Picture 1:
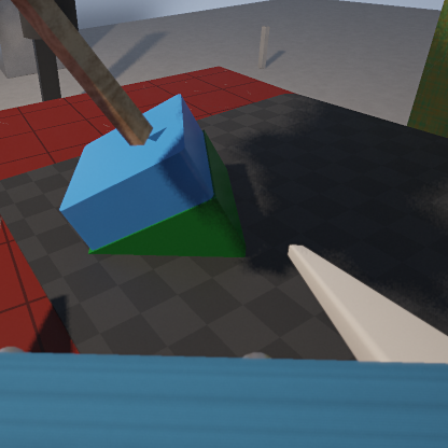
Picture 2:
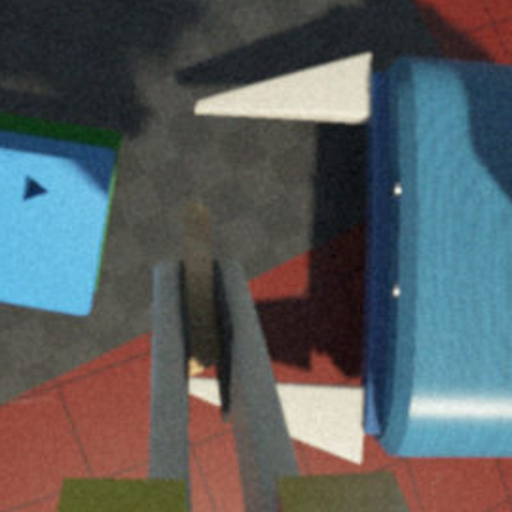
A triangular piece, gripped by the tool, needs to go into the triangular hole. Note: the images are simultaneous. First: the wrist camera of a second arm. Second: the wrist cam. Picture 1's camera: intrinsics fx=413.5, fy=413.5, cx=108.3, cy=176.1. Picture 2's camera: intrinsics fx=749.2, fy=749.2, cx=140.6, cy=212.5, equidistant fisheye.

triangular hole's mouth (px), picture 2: (32, 189)
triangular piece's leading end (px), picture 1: (142, 139)
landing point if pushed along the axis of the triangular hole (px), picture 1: (178, 194)

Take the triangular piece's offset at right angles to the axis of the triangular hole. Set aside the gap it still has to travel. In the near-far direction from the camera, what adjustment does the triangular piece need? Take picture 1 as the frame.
Move it farther from the camera.

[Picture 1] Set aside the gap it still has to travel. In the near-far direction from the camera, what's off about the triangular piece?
It's too near the camera.
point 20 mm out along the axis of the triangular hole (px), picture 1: (131, 95)
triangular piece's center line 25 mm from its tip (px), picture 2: (194, 246)
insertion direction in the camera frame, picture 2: [0.03, -0.33, 0.94]
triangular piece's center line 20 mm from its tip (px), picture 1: (97, 83)

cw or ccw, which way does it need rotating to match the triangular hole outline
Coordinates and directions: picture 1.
cw
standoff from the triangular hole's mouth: 20.8 mm
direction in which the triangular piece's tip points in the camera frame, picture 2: [0.04, -0.42, 0.91]
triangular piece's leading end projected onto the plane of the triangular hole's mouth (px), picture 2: (190, 189)
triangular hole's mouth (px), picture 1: (156, 135)
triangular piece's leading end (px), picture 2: (192, 209)

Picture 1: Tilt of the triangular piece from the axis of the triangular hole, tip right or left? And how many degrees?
5 degrees right
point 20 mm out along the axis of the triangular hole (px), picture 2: (22, 207)

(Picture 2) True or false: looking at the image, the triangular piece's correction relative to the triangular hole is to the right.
False

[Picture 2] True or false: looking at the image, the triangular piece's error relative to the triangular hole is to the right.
True
